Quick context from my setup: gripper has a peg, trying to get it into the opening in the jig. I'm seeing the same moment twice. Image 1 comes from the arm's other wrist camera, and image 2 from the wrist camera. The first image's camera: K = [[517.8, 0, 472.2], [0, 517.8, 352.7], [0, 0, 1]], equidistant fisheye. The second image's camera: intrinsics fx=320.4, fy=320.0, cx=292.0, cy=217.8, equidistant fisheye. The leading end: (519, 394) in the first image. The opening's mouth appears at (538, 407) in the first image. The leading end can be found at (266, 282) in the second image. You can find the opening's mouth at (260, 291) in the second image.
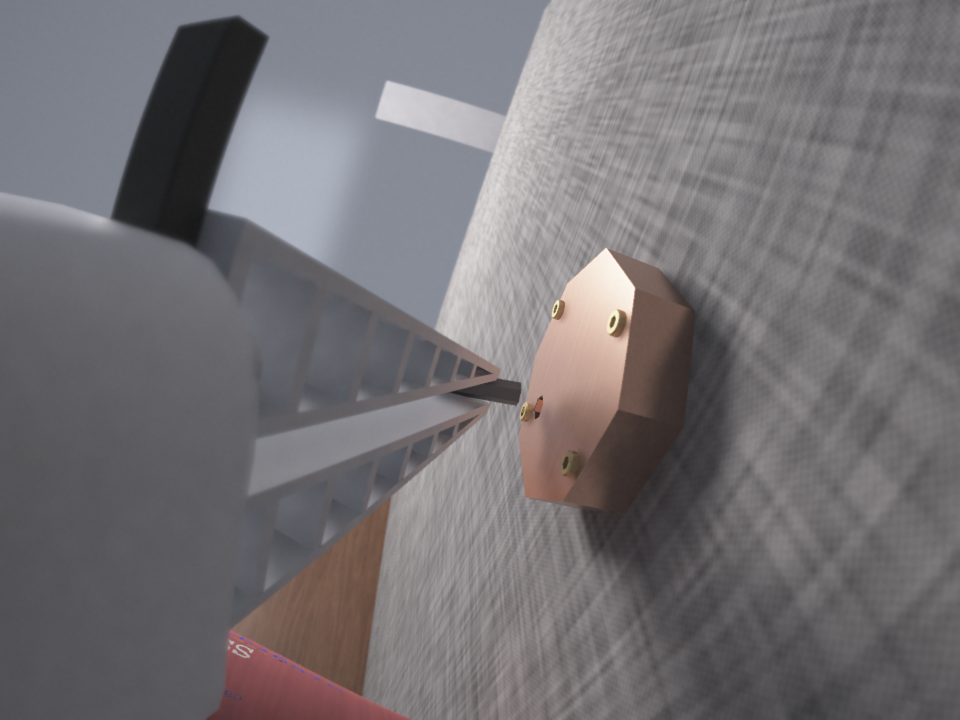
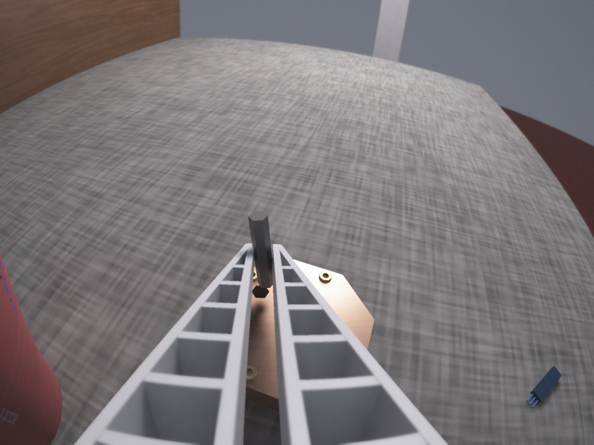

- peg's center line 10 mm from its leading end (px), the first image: (488, 388)
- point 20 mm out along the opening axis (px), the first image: (480, 391)
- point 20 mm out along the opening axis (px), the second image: (260, 264)
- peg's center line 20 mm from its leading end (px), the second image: (262, 250)
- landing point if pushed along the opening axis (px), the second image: (265, 292)
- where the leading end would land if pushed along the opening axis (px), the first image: (541, 400)
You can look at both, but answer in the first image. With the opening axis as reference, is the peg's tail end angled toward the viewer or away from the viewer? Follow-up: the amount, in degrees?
6.9 deg away
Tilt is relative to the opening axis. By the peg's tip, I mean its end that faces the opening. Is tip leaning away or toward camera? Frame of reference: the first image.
toward
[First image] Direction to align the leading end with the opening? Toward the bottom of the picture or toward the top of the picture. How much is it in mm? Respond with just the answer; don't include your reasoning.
2.5 mm down
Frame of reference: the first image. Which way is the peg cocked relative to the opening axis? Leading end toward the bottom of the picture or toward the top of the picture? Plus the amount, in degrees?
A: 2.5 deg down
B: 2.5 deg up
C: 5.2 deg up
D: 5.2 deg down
C
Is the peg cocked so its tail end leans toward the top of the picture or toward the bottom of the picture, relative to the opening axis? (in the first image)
down
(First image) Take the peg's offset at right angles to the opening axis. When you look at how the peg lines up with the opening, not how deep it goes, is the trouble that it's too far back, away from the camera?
No
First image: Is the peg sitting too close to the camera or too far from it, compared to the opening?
Too close
